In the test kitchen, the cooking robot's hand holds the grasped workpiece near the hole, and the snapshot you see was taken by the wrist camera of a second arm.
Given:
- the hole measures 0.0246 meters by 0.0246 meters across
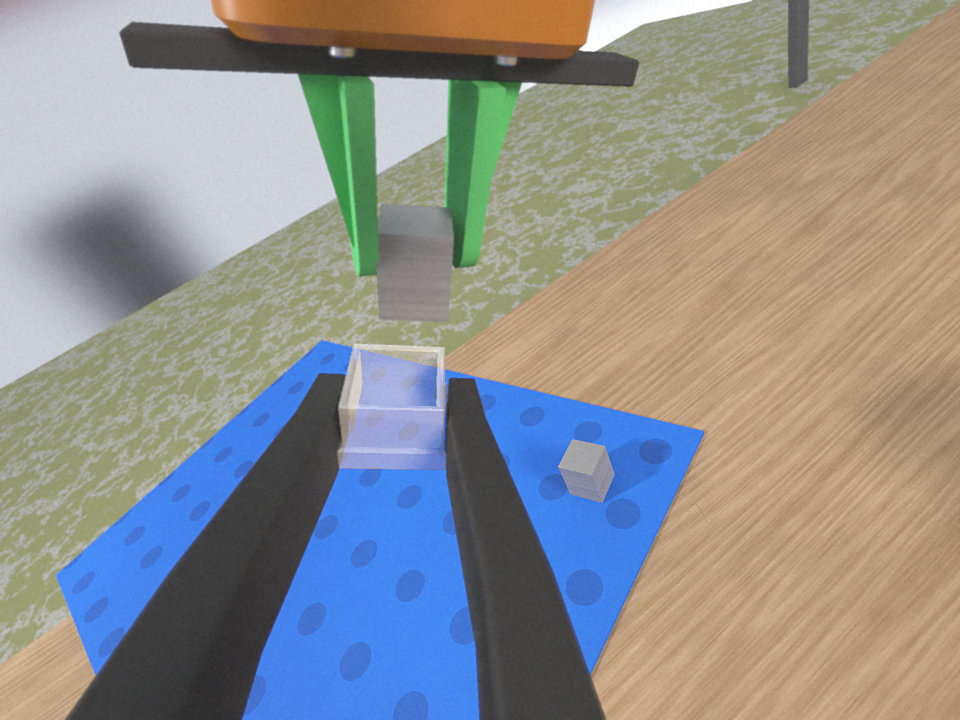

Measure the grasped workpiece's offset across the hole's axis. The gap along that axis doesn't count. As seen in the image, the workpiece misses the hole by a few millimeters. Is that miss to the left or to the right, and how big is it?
To the right, 5.5 mm

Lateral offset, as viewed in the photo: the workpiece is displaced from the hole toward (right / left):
Right

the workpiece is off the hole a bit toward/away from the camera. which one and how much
away, 12.5 mm

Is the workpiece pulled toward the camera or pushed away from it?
pushed

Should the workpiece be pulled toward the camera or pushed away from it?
pulled

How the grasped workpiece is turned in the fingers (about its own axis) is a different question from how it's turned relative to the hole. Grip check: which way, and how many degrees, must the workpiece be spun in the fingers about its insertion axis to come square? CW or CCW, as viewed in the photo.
CCW 15°
